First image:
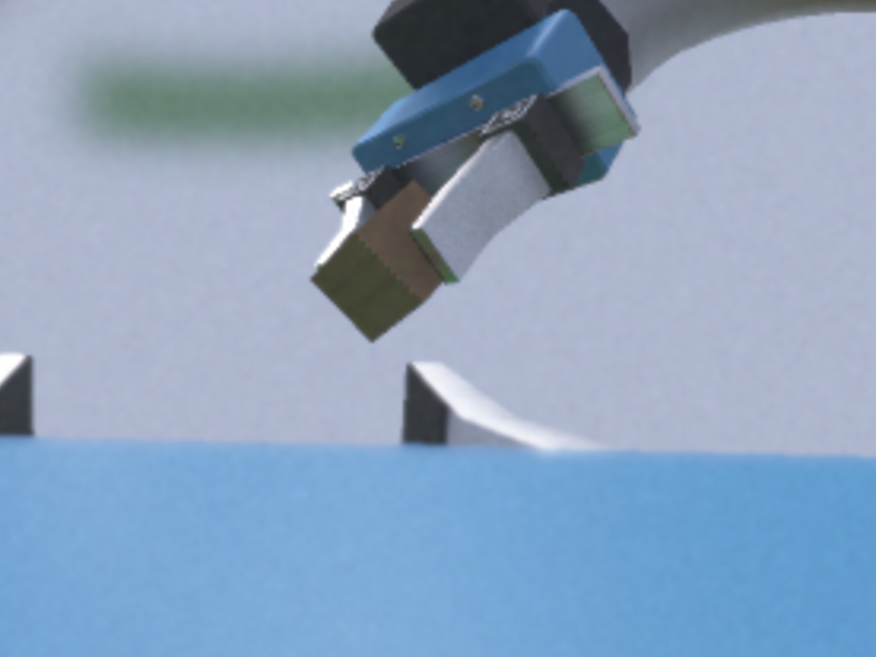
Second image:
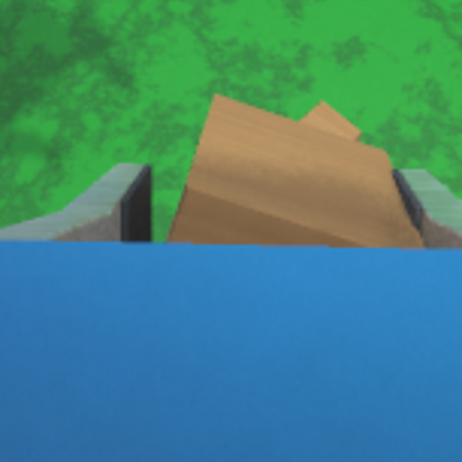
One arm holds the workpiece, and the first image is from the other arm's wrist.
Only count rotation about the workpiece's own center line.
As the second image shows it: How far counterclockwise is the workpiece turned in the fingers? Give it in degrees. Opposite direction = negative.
-18.0
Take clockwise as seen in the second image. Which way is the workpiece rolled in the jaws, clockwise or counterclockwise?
Clockwise
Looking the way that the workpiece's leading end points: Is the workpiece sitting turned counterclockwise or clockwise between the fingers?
Clockwise
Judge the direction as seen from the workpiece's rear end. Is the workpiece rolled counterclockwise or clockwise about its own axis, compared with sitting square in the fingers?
Clockwise
